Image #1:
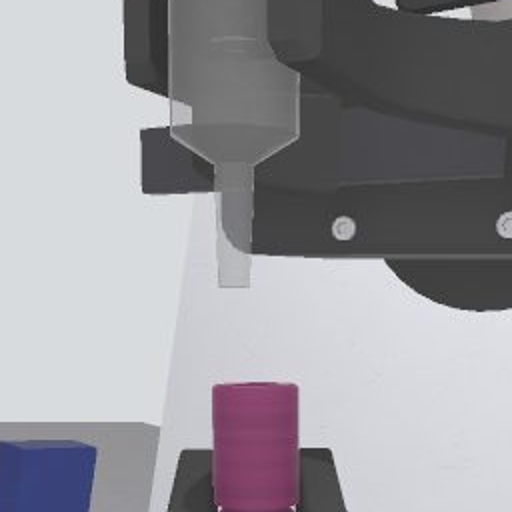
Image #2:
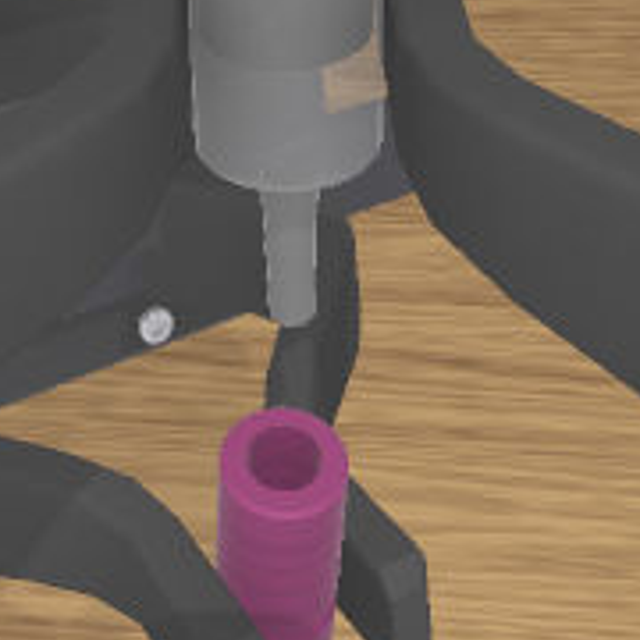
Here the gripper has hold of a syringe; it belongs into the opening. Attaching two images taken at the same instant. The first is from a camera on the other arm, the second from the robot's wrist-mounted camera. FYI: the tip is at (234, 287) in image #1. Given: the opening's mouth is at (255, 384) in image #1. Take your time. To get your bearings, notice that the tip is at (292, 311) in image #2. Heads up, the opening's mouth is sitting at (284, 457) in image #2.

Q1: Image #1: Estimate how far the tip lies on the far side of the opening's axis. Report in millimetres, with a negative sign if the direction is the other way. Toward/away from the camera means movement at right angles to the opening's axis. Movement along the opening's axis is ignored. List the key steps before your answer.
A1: Image #1: tip at (234, 287), opening at (255, 384)
Image #2: tip at (292, 311), opening at (284, 457)
Let g be the gap along the axis, d the offset away from image #1's camera, and s the offset to the right in image #1
s ≈ -2.4 mm
In image #1 it looks 11.1 mm out along the axis: 1.0 g + 0.05 d = 11.1
In image #2 it looks 10.7 mm out along the axis: 0.63 g - 0.64 d - 0.43 s = 10.7
Solving: g = 11.3 mm, d = -4.0 mm
Answer: -4.0

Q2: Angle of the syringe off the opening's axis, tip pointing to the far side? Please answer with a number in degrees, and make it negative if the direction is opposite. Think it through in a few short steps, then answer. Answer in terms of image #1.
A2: If it were straight, the syringe would be seen about 95° from end-on
It's seen about 89° from end-on
Its tail end leans 95 - 89 = 6° to the near side, so its tip points to the far side
Answer: 6
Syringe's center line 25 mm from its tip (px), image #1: (234, 52)
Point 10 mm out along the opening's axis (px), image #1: (254, 301)
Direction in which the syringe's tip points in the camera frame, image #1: [-0.01, 0.98, 0.20]
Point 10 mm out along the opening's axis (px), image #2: (290, 367)
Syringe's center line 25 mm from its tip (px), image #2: (286, 36)
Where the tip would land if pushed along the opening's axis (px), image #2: (285, 412)
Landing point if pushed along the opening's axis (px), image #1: (235, 386)
